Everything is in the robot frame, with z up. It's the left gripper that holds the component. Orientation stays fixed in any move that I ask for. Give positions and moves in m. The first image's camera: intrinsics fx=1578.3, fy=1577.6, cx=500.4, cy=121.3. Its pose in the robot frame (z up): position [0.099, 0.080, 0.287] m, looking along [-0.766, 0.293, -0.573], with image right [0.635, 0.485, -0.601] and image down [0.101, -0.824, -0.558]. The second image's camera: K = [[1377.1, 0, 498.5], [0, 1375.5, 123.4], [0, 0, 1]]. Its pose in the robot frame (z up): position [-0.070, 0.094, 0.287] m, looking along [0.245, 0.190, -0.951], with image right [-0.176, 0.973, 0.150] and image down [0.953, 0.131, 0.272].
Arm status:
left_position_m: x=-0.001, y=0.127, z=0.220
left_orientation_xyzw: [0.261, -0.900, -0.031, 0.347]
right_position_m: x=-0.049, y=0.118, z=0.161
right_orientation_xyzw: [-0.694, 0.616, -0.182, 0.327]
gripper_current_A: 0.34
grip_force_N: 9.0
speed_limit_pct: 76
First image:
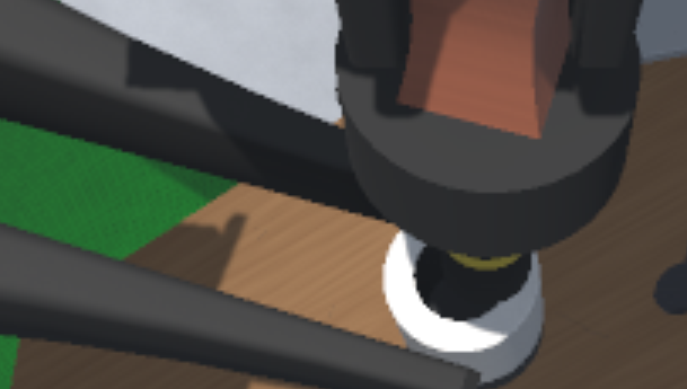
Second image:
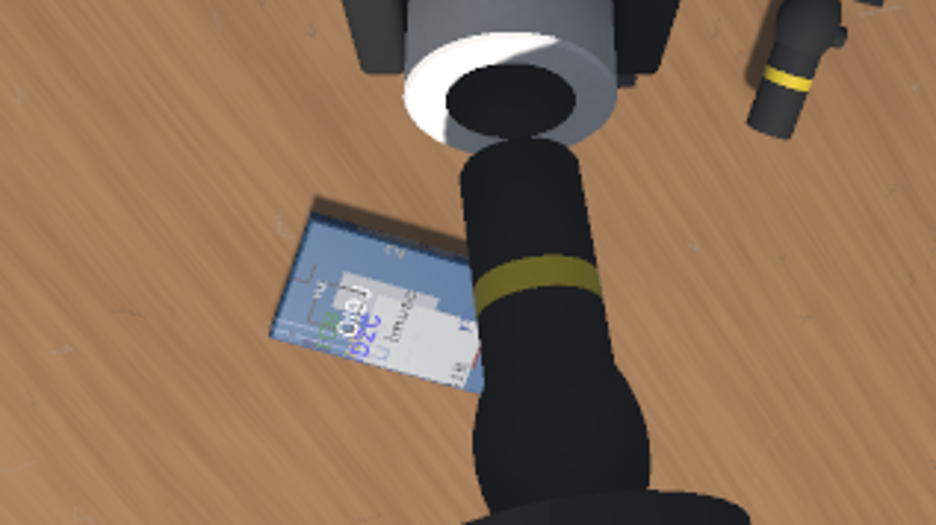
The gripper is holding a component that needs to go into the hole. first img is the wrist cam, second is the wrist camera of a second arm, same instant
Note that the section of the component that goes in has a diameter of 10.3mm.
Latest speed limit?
76%
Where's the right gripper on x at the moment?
-0.049 m
